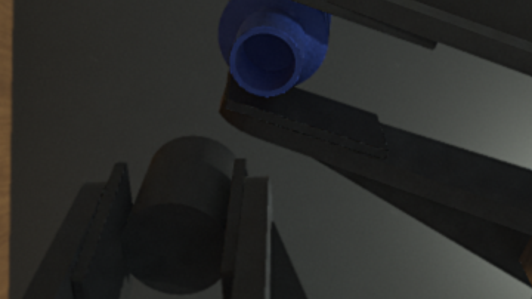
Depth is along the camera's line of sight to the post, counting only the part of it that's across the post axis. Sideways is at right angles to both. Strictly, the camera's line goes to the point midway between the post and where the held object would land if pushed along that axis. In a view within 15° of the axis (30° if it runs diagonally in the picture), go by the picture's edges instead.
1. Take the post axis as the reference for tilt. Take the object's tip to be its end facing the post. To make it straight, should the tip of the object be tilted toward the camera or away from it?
The tip should be tilted 3° away from the camera.

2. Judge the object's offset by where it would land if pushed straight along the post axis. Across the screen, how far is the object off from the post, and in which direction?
5.3 mm to the left

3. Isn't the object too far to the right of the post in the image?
No

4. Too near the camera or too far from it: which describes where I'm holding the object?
Too far from it.

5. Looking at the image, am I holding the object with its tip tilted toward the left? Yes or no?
Yes

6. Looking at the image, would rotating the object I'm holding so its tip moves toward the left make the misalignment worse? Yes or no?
Yes

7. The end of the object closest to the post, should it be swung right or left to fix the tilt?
It should be swung right.
